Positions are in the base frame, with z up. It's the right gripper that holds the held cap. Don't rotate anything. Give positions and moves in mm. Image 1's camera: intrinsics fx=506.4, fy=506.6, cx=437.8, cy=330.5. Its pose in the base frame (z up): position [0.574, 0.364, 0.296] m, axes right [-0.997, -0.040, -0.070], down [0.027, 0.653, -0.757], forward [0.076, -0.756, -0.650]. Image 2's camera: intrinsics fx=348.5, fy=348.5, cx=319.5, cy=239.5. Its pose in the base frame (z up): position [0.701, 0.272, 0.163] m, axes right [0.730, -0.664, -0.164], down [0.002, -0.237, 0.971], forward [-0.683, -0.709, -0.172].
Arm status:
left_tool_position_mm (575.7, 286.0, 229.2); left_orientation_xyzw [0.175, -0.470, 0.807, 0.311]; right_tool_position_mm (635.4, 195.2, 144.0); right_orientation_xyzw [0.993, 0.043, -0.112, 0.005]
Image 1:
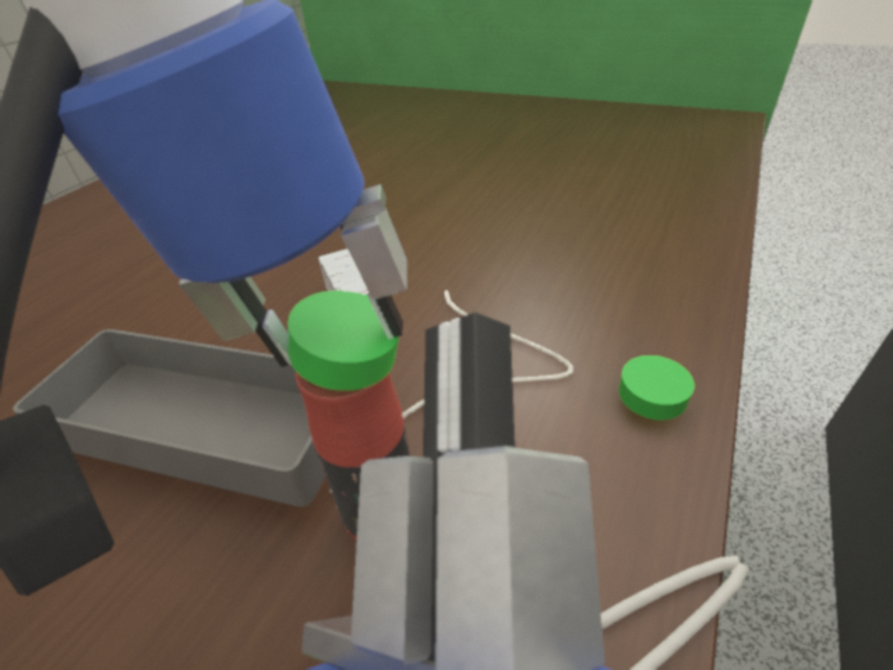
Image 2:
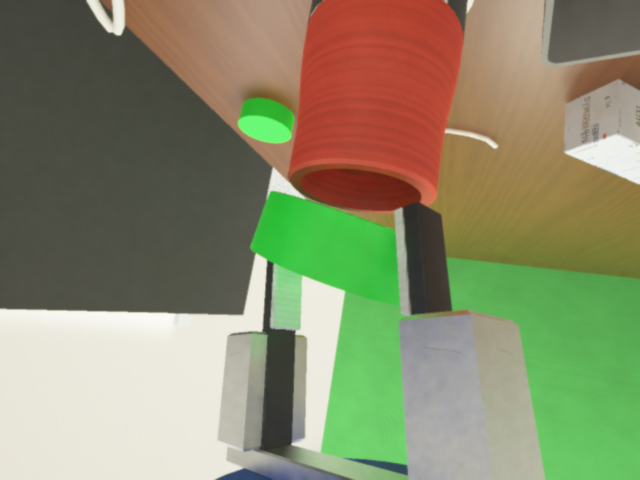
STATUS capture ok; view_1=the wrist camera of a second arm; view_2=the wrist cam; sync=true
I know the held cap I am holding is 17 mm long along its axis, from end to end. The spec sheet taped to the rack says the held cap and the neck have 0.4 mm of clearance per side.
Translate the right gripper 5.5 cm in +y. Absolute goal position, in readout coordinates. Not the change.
(635.4, 250.2, 144.0)
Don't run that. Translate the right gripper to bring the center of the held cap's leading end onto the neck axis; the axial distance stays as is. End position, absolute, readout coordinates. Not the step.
(637.8, 195.0, 144.0)
